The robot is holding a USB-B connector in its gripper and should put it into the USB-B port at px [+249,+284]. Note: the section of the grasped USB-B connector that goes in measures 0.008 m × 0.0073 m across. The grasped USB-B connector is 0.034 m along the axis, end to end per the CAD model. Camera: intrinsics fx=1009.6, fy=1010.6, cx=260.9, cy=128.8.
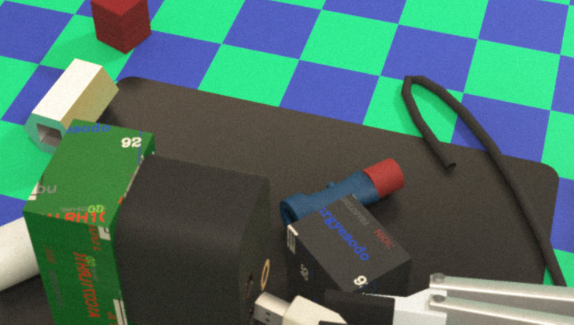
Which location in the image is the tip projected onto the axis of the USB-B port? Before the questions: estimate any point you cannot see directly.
(259, 287)
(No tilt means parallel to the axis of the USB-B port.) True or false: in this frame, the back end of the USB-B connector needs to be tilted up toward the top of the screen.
True
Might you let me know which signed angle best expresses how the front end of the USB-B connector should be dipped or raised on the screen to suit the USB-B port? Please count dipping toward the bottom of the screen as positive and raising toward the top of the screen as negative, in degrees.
+12°
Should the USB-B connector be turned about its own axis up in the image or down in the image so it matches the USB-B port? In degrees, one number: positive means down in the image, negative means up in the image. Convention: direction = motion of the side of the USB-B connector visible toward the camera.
+7
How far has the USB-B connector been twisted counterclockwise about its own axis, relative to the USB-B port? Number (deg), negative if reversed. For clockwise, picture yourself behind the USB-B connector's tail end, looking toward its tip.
-7
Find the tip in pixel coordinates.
(258, 303)
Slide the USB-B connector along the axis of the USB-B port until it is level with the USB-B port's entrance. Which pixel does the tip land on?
(248, 301)
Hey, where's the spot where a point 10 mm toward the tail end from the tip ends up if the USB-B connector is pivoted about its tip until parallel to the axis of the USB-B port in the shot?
(286, 309)
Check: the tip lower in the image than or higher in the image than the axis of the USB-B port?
Lower
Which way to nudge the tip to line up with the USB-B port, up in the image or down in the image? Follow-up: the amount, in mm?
6 mm up
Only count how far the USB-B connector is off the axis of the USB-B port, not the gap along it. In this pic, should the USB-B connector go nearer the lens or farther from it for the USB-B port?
Nearer
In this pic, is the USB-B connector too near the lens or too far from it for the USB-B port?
Too far
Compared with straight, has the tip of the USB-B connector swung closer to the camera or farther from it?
farther
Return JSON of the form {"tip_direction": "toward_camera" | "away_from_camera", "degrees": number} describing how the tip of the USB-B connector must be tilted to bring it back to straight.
{"tip_direction": "toward_camera", "degrees": 7}
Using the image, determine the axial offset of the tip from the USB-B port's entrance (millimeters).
4
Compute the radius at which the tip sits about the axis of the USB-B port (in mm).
8
